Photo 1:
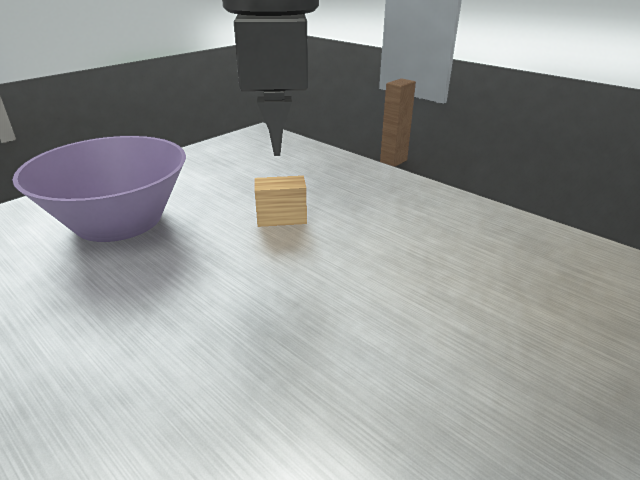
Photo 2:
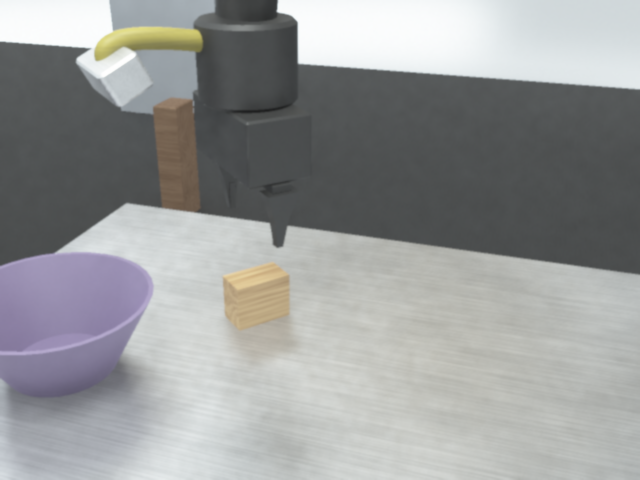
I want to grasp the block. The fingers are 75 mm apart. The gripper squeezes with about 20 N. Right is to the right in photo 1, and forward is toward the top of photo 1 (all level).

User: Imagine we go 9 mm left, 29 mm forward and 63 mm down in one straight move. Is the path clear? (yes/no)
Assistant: no
